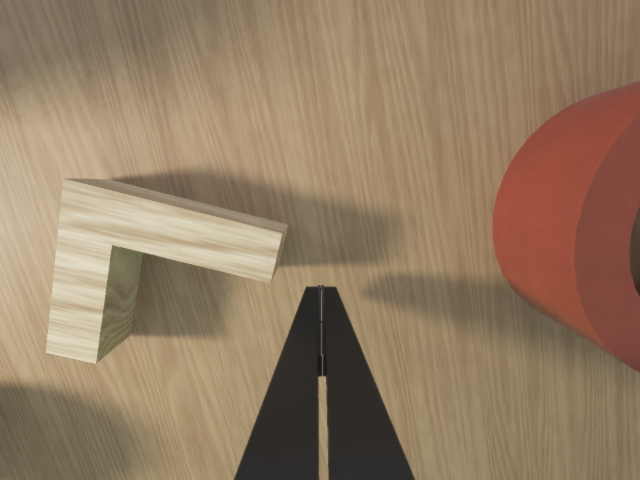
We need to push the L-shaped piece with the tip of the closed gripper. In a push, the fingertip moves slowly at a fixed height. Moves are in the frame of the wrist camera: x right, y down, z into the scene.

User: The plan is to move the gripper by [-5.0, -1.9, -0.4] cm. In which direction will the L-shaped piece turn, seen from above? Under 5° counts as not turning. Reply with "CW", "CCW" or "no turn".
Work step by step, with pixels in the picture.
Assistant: The push goes from [321, 294] to [206, 251].
In the picture, it goes mostly left.
The center of mass is at [150, 252].
The push's line passes above the center of mass.
Pushing left, above the center of mass, turns it counterclockwise.
Answer: CCW
